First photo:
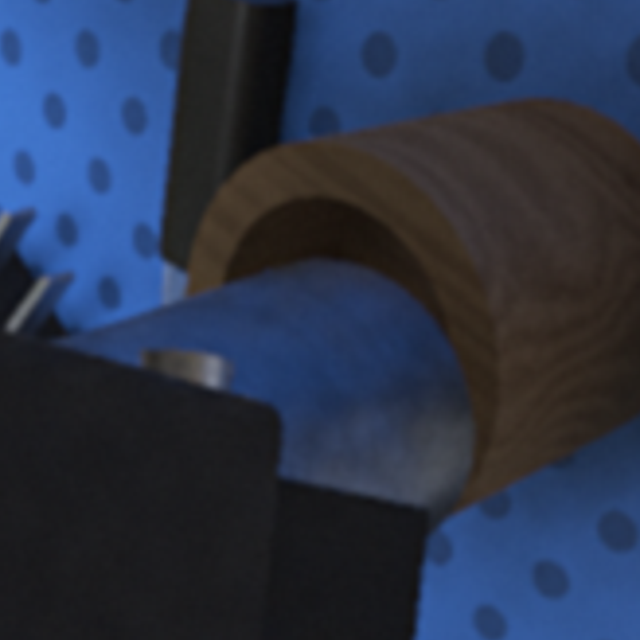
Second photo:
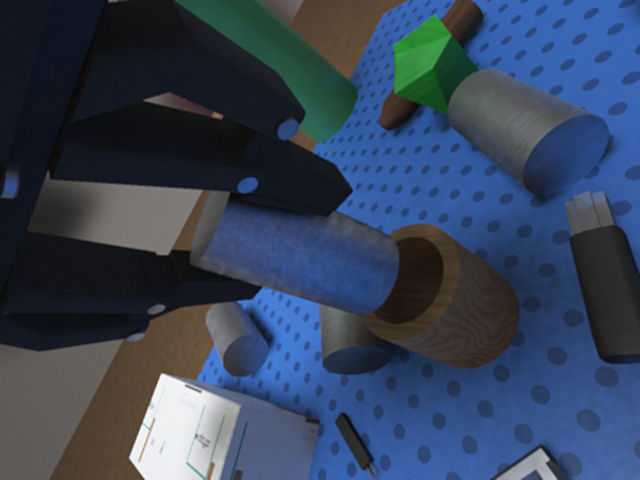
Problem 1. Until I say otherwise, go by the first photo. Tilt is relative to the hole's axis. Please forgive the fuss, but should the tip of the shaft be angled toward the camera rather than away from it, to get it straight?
Yes
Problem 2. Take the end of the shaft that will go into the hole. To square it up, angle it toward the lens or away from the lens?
Toward the lens
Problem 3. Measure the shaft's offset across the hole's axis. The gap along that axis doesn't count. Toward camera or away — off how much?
6.0 mm toward the camera.
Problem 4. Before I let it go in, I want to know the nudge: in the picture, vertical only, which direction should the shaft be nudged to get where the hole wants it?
Up
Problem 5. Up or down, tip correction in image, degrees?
Down 2°
